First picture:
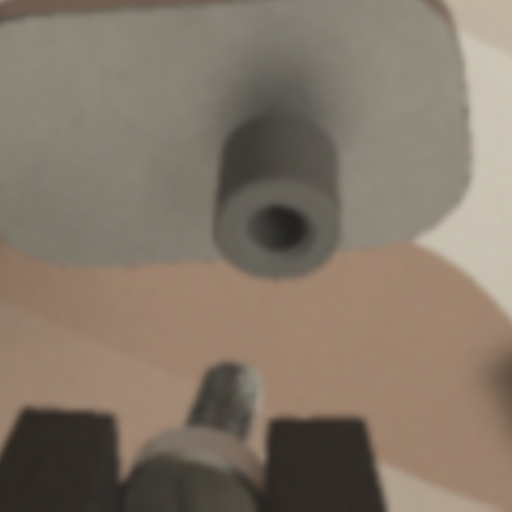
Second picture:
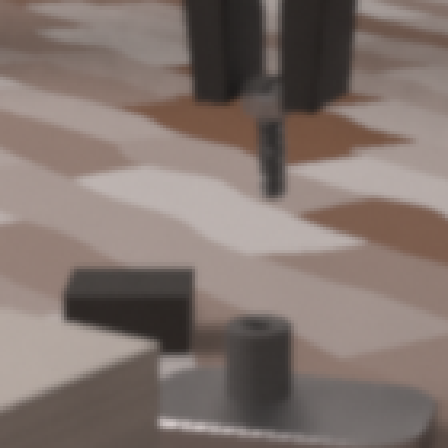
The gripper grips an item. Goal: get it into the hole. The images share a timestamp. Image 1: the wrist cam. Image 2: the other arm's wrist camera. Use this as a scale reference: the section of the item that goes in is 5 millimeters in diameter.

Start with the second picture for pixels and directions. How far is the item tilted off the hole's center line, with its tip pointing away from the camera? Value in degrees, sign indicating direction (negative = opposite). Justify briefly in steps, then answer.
If it were straight, the item would be seen about 76° from end-on
It's seen about 59° from end-on
Its tail end leans 76 - 59 = 17° towards the camera, so its tip points away from the camera
Answer: 17
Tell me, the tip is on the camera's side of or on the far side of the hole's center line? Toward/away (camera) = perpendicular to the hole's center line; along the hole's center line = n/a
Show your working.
The second picture: tip at (273, 193), hole at (259, 323)
The first picture: tip at (232, 386), hole at (276, 233)
Let g be the gap along the axis, d the offset away from the second picture's camera, and s the offset to the right in the second picture
s ≈ 2.2 mm
In the second picture it looks 22.5 mm out along the axis: 0.95 g + 0.31 d = 22.5
In the first picture it looks 12.8 mm out along the axis: 0.57 g + 0.74 d + 0.36 s = 12.8
Solving: g = 24.6 mm, d = -2.7 mm
Answer: Camera's side
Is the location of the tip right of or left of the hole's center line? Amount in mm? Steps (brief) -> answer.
Tip at (273, 193), hole at (259, 323)
Gap along the axis ≈ 24.5 mm
Pushed straight in, it lands at (271, 327)
Its miss has a component of 12.1 px right
Scale that way ≈ 5.62 px/mm
Offset = 12.1 / 5.62 = 2.2 mm
Answer: Right, 2.2 mm
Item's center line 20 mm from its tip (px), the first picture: (193, 503)
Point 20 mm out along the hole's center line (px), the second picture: (260, 214)
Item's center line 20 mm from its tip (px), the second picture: (269, 93)
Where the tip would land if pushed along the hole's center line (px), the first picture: (244, 220)
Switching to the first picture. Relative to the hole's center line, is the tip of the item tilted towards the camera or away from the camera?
Away
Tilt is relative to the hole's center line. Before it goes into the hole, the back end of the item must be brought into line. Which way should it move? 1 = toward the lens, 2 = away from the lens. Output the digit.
2
